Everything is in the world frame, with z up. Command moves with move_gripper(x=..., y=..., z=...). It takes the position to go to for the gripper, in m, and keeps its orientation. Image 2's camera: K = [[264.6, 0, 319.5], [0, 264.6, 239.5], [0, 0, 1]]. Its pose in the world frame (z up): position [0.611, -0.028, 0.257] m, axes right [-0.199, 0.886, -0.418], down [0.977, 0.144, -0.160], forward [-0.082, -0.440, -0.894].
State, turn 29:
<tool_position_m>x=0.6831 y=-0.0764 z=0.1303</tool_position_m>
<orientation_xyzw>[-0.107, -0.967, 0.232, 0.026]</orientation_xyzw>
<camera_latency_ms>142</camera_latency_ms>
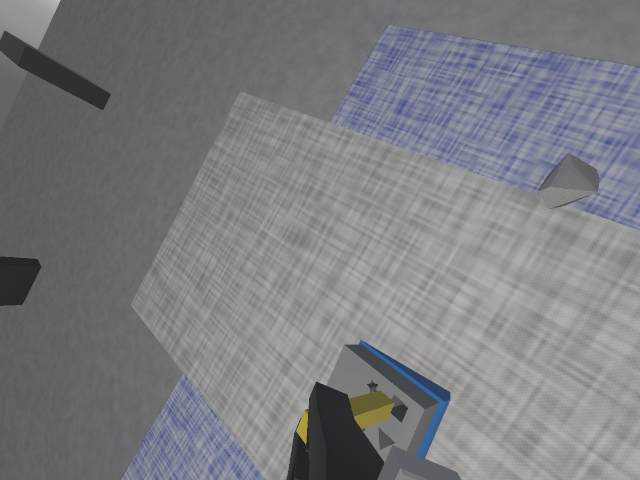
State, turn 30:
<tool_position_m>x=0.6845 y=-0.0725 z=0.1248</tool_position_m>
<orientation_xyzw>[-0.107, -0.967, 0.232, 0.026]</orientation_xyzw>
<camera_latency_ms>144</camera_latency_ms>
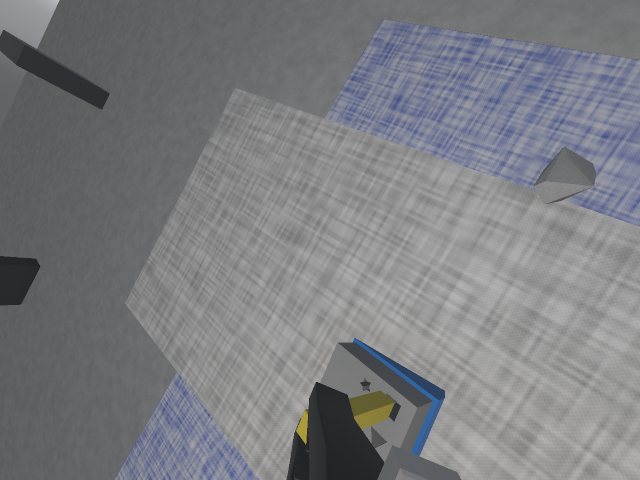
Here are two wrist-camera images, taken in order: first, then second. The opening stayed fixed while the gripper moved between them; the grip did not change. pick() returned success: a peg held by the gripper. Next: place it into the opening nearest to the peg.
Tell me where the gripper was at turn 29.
x=0.6831 y=-0.0764 z=0.1303
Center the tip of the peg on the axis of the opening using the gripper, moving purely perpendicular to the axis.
move_gripper(x=0.6851, y=-0.0697, z=0.1258)
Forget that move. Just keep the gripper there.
move_gripper(x=0.6845, y=-0.0725, z=0.1248)
